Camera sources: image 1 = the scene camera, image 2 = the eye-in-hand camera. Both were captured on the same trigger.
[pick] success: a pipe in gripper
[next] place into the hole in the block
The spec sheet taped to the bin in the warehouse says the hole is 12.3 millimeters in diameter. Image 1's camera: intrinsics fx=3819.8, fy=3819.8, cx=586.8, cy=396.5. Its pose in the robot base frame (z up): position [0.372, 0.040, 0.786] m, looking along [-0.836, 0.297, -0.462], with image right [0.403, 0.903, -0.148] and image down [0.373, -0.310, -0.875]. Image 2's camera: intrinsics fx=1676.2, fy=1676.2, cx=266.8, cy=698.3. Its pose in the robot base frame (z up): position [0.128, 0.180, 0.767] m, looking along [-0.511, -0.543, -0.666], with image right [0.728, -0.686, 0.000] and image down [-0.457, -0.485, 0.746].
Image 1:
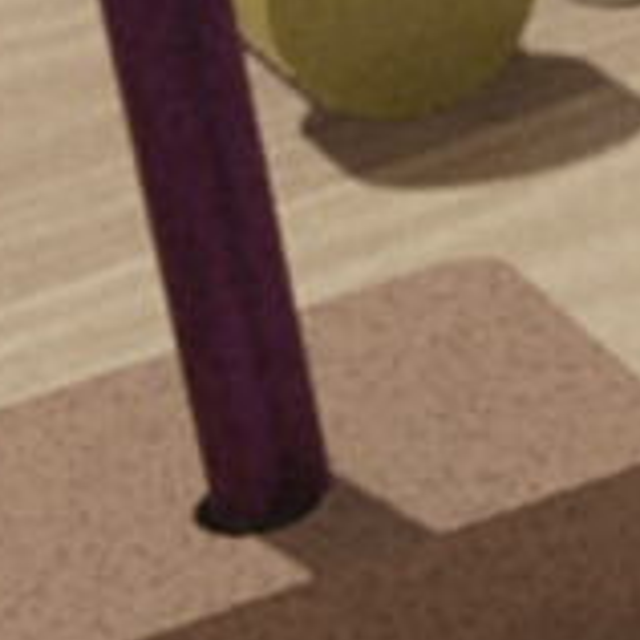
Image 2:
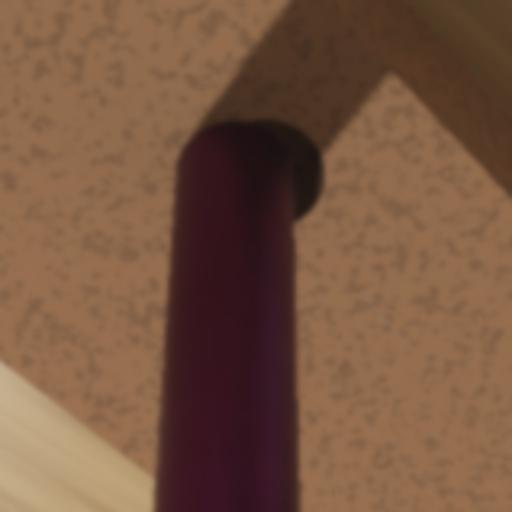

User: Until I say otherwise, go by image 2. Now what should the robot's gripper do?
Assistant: Shift the pipe 2.9 mm right. Then push it straight in.
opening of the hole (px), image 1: (257, 504)
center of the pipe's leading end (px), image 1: (271, 487)
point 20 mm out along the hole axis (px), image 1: (215, 313)
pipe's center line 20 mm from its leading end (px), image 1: (230, 297)
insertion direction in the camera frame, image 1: [0.15, 0.87, 0.46]
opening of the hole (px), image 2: (263, 176)
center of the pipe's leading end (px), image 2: (234, 175)
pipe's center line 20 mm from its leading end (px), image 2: (231, 293)
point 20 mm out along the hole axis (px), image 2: (263, 294)
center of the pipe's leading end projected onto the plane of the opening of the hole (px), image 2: (234, 174)
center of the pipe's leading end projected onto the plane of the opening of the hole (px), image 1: (271, 488)

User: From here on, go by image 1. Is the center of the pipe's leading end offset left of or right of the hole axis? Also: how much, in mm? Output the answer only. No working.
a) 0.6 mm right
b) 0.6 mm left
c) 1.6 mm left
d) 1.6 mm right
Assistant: d

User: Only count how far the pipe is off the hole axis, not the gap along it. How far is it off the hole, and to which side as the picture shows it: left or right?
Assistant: 1.6 mm to the right
